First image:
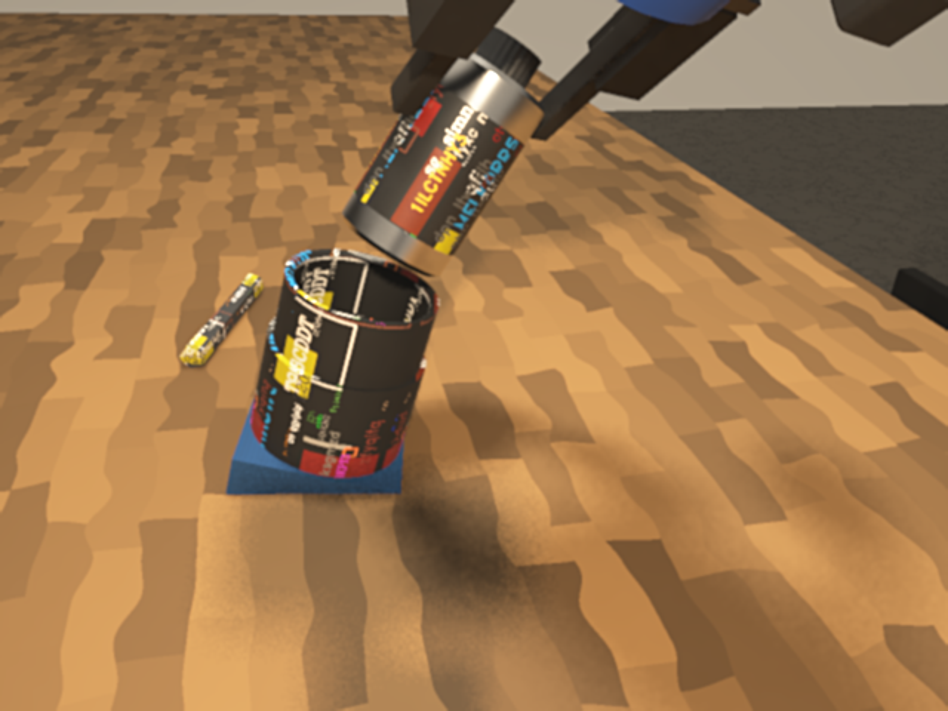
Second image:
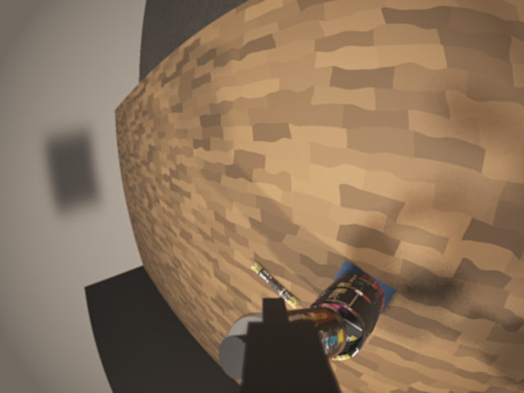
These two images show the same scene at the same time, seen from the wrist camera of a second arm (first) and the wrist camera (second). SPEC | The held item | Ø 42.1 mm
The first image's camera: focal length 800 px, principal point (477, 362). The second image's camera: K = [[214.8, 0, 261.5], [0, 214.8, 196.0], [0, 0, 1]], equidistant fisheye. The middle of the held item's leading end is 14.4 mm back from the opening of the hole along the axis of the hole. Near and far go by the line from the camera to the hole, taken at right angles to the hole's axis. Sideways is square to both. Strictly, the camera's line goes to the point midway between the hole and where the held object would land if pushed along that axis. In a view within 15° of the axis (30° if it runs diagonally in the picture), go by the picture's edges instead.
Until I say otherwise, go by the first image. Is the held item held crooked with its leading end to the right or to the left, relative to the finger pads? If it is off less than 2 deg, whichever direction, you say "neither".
left

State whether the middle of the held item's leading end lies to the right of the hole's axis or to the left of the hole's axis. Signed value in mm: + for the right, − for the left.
5.5

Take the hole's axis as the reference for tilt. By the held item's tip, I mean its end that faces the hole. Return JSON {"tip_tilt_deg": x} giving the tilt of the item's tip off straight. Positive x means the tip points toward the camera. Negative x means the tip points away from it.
{"tip_tilt_deg": 13}

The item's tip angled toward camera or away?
toward

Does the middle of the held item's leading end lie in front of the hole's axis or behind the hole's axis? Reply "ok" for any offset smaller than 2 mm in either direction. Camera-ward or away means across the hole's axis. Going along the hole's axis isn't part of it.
behind

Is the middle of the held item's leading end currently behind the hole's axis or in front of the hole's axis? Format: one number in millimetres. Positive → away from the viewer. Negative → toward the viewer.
5.2

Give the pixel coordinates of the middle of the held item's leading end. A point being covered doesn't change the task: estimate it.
(389, 247)

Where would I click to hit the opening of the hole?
(364, 284)

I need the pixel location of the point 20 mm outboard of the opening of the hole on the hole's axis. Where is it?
(376, 234)

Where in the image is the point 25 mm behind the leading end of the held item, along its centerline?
(426, 189)

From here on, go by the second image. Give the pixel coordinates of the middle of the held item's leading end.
(320, 333)

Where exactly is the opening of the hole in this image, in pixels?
(330, 332)

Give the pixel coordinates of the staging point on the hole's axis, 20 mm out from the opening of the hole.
(319, 345)

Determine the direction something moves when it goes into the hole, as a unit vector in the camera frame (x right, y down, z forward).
[0.65, 0.00, 0.76]

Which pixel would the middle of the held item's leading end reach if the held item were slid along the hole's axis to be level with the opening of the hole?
(329, 324)

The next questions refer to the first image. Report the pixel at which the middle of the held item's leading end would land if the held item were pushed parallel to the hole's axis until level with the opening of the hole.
(380, 282)
